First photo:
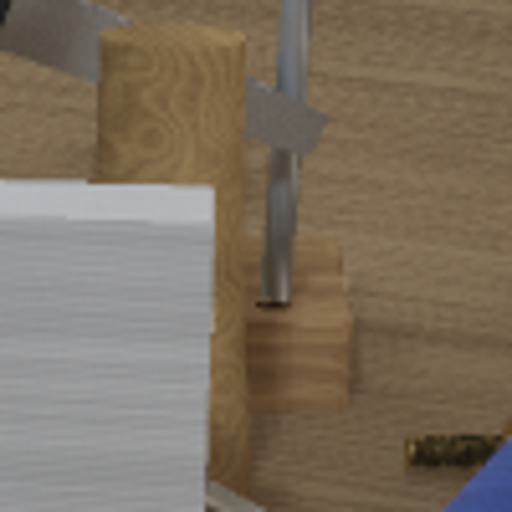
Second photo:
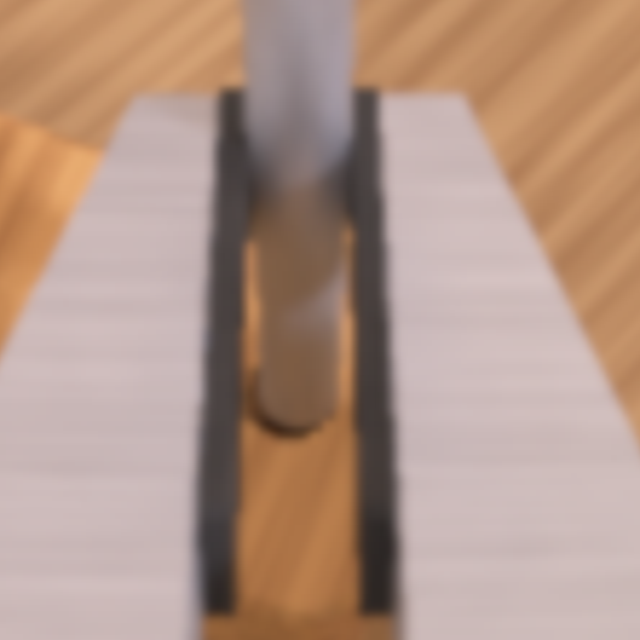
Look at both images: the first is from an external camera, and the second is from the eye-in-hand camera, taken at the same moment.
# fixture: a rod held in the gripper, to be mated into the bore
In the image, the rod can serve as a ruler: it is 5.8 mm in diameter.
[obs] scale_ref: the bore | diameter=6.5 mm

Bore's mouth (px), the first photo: [274, 305]
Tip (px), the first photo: [275, 297]
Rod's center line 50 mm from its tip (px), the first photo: [295, 24]
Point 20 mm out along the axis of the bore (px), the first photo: [278, 198]
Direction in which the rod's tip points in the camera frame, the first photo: [-0.06, 0.93, 0.35]
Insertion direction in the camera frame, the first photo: [-0.02, 0.94, 0.35]
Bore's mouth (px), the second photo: [290, 395]
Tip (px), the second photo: [300, 391]
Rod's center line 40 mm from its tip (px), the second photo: [298, 102]
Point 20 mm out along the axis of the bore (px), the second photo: [285, 283]
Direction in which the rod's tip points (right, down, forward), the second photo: [0.00, 0.57, 0.82]
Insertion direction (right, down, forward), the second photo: [0.01, 0.55, 0.84]
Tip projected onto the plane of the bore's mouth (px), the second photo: [300, 399]
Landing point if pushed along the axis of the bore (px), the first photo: [274, 306]
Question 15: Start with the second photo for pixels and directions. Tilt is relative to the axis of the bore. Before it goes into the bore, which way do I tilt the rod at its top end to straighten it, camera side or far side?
Camera side
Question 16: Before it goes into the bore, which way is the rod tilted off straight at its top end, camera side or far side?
Far side
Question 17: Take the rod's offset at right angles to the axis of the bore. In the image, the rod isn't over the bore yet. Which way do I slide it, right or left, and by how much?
Left, 0.7 mm
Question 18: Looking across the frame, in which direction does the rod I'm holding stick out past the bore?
To the right.
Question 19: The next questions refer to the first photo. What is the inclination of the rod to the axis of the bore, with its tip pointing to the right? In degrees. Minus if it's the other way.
-2
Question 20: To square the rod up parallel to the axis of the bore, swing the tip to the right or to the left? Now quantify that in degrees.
Right, 2 deg
